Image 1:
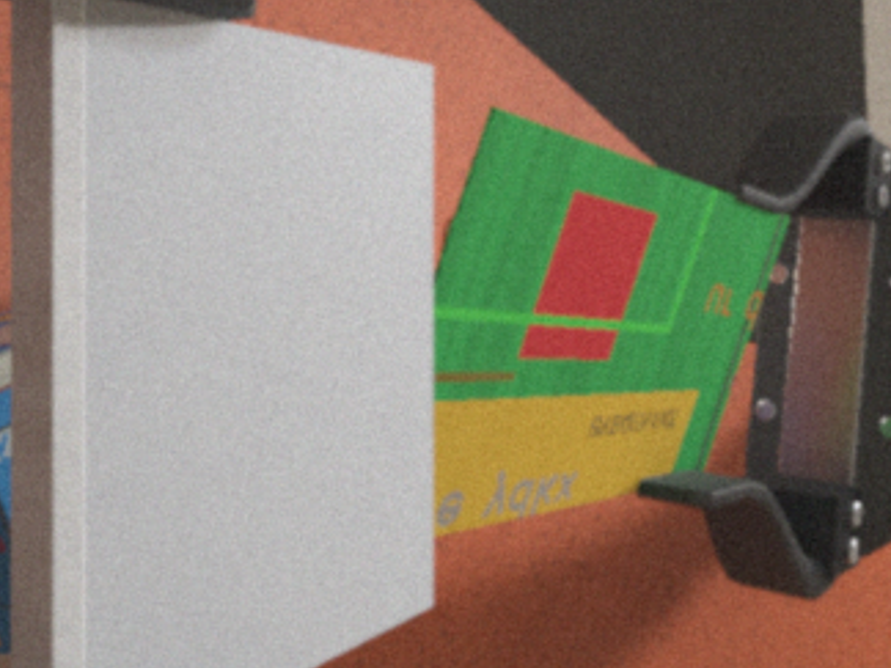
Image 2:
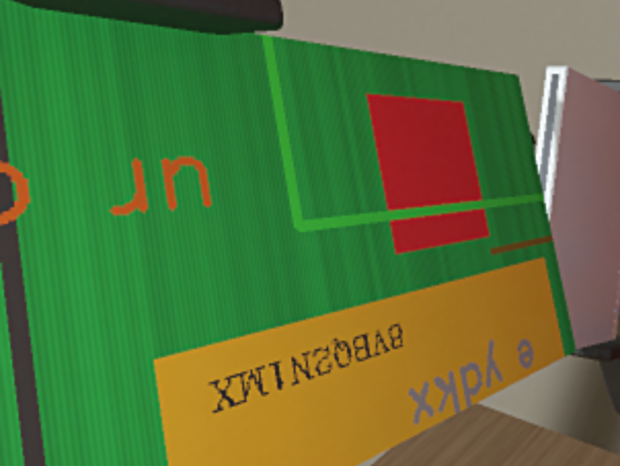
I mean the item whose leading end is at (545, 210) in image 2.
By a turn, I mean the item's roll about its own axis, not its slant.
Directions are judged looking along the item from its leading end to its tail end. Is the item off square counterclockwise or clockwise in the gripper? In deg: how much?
clockwise, 15°

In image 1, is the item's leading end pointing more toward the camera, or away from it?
toward
